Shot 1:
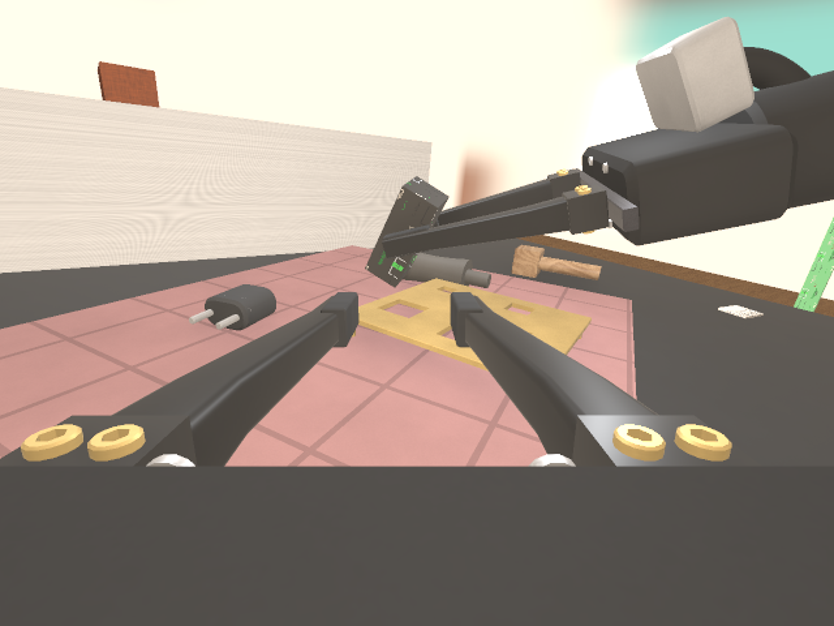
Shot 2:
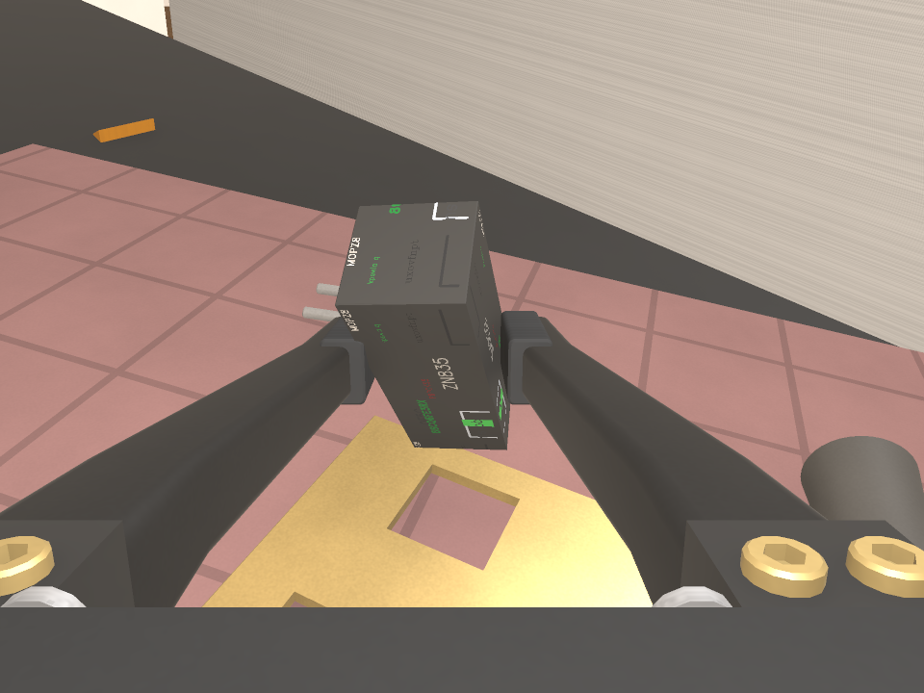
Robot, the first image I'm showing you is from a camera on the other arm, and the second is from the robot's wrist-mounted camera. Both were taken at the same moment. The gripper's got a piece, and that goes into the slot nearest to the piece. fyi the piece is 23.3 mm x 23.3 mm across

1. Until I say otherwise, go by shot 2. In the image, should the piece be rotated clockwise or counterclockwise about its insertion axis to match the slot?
clockwise
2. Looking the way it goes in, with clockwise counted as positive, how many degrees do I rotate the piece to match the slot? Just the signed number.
+17
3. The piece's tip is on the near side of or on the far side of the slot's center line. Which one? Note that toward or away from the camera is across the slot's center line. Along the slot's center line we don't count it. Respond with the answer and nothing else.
Far side
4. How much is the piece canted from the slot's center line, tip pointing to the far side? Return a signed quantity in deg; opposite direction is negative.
26
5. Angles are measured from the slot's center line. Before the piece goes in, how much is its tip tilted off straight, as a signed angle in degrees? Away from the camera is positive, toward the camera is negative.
+26°
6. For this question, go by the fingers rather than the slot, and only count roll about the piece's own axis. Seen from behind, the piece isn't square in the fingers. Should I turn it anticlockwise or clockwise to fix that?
anticlockwise
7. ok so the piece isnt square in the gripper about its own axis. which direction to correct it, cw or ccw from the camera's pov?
ccw
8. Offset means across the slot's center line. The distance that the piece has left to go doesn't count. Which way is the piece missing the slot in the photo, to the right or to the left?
It's missing it to the left.
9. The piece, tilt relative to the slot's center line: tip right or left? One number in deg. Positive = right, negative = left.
13
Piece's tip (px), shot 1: (386, 271)
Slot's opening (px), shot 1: (403, 308)
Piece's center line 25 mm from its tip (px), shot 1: (401, 241)
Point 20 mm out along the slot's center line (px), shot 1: (405, 280)
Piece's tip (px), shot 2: (464, 406)
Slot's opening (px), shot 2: (455, 513)
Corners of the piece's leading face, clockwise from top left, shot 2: (426, 367), (513, 367), (507, 450), (414, 447)
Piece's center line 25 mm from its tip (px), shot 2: (446, 356)
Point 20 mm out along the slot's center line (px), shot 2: (464, 456)
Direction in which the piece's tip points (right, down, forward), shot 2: [0.17, 0.53, 0.83]
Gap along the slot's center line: 24.7 mm
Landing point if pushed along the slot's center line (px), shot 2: (454, 476)
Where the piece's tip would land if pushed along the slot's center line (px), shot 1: (384, 305)
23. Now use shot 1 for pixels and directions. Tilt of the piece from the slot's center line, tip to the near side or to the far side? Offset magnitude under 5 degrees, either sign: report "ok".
Far side
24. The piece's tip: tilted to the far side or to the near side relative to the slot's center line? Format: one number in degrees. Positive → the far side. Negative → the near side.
21
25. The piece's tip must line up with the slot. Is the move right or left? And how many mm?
13.2 mm right
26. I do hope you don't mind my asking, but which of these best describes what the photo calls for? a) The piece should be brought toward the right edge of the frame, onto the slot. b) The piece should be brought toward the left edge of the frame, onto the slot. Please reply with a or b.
a
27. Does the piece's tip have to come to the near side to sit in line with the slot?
Yes
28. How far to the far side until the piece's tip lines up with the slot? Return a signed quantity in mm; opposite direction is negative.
-2.3
